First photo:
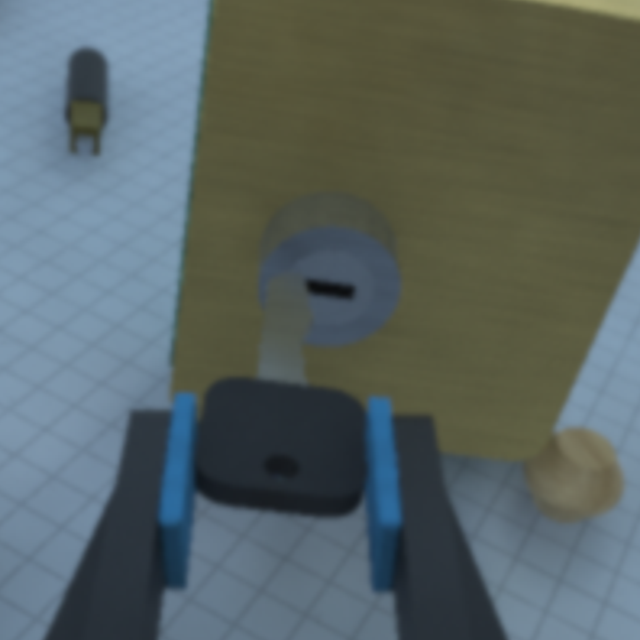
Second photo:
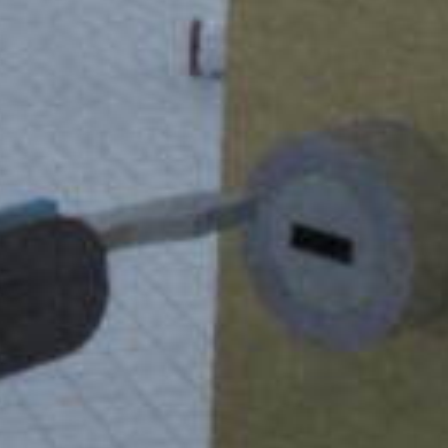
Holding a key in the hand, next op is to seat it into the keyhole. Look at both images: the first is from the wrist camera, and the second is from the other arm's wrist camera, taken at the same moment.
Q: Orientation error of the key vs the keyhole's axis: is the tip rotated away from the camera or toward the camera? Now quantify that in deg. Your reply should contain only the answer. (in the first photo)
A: 3° away

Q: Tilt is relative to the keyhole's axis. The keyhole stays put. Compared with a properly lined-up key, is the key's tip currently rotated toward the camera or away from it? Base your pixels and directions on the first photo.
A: The tip is rotated 3° away from the camera.

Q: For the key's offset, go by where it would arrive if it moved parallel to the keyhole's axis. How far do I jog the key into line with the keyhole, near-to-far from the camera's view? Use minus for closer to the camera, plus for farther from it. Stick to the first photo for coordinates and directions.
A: +4.4 mm

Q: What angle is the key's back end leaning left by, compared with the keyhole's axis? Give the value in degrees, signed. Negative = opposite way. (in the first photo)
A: 2

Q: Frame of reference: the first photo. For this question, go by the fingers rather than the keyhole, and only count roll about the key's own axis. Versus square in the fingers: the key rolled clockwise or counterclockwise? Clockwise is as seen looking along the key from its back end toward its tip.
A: Clockwise
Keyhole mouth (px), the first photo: [329, 289]
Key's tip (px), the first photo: [293, 279]
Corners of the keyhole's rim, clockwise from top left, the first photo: [305, 278], [356, 285], [352, 300], [302, 292]
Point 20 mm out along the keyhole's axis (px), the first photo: [332, 373]
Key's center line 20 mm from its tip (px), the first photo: [288, 360]
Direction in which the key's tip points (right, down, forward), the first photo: [0.03, -0.64, 0.77]
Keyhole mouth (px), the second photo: [321, 243]
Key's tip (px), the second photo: [250, 205]
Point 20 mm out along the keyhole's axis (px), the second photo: [182, 289]
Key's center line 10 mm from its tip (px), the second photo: [178, 220]
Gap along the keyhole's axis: 3.8 mm
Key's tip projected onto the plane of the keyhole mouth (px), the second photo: [275, 197]
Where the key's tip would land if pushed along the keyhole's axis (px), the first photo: [293, 264]

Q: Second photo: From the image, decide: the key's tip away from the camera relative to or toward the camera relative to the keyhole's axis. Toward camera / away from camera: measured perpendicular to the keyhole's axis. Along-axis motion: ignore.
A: Away

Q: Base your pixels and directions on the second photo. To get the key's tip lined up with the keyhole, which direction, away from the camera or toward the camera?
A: Toward
